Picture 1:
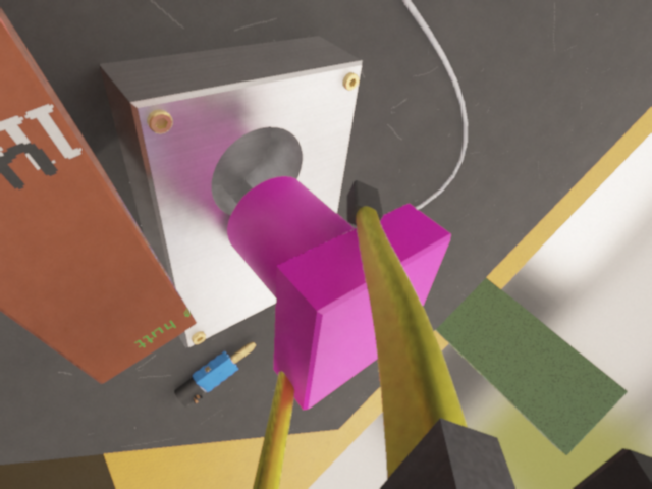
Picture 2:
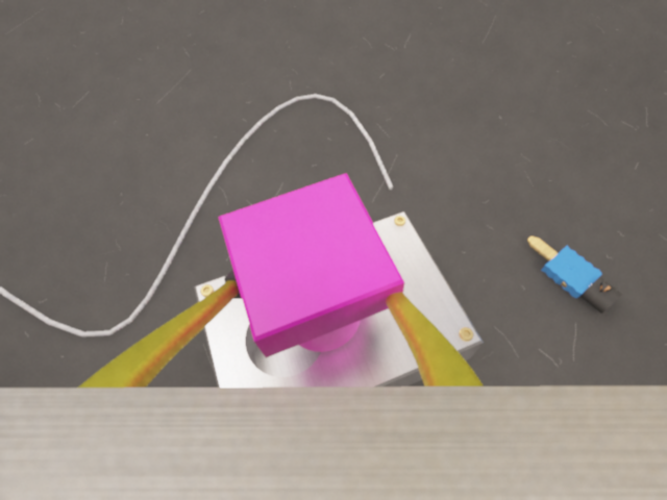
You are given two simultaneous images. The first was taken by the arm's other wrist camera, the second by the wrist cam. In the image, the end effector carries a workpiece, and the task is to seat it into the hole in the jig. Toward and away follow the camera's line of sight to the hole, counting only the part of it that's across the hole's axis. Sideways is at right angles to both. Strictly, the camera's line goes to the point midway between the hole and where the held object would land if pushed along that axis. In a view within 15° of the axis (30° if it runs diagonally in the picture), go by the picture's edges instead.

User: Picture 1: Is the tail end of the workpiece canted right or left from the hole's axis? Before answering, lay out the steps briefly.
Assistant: Leading end at (268, 215)
50 mm back along its center line: (358, 306)
If it were straight, that would be at (355, 310)
The difference has a component of 4.5 px right
At about 3.33 px/mm, that's 4.5 / 3.33 = 1.4 mm
Its tail end leans asin(1.4 / 50) = 2° that way, so its leading end points left
Final answer: right
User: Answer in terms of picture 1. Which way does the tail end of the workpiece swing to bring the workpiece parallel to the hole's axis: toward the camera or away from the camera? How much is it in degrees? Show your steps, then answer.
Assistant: If it were straight, the workpiece would be seen about 50° from end-on
It's seen about 50° from end-on
Its tail end leans 50 - 50 = 0°
Final answer: 0°
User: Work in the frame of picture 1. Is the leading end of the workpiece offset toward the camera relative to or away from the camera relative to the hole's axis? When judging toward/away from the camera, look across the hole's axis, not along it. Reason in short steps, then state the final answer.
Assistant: Picture 1: leading end at (268, 215), hole at (260, 174)
Picture 2: leading end at (322, 314), hole at (285, 335)
Let g be the gap along the axis, d the offset away from picture 1's camera, and s the offset to the right in picture 1
s ≈ -7.9 mm
In picture 1 it looks 12.6 mm out along the axis: 0.72 g + 0.7 d + 0.03 s = 12.6
In picture 2 it looks 18.6 mm across the axis (right is positive): 0.88 d - 0.48 s = 18.6
Solving: g = 1.5 mm, d = 16.8 mm
Final answer: away
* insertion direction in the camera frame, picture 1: [-0.61, -0.59, 0.53]
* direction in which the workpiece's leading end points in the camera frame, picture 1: [-0.63, -0.56, 0.54]
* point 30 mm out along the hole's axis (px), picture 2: (273, 309)
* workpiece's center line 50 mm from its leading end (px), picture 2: (308, 258)
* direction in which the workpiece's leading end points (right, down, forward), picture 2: [0.06, 0.54, 0.84]
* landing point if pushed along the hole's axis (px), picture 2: (322, 315)
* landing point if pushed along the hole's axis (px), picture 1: (266, 213)
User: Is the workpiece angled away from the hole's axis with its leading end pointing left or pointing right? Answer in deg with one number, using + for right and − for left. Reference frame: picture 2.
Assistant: 1
